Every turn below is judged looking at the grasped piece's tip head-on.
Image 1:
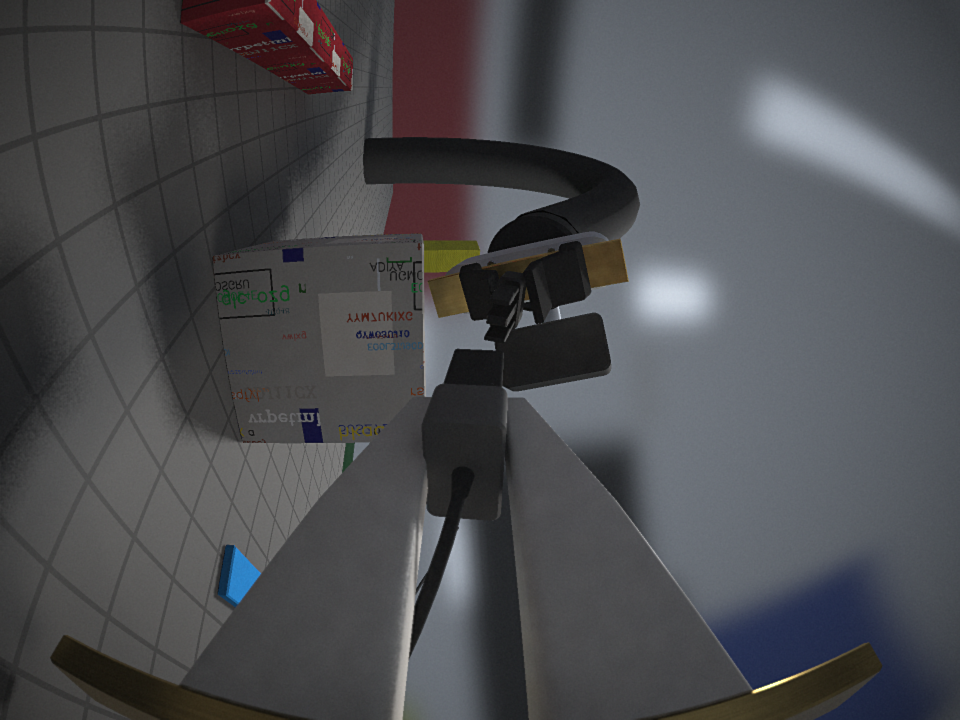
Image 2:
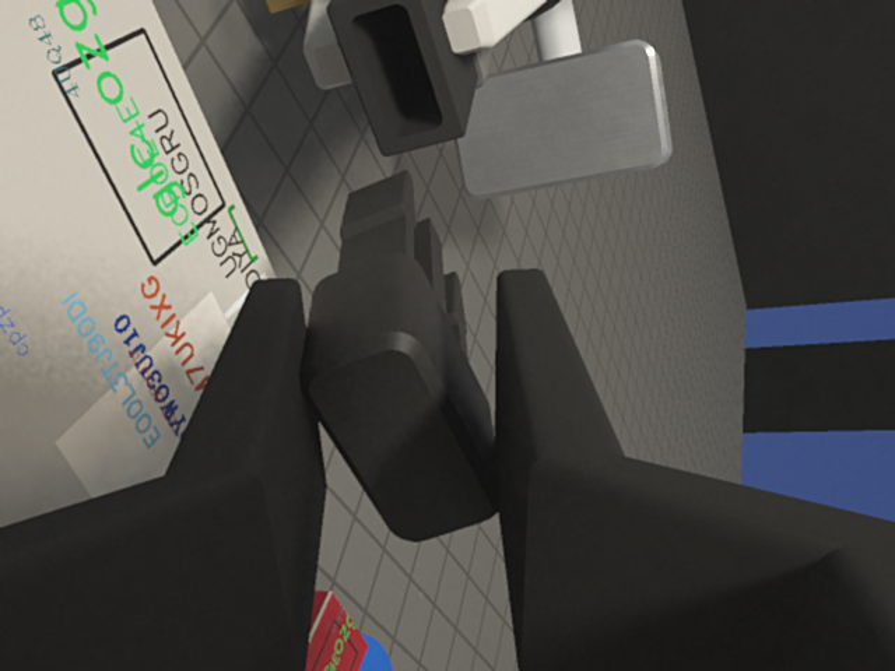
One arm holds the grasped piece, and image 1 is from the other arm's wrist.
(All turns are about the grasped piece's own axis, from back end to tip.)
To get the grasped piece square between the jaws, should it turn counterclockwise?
yes
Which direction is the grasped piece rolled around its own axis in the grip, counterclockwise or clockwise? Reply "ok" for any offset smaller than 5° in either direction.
clockwise
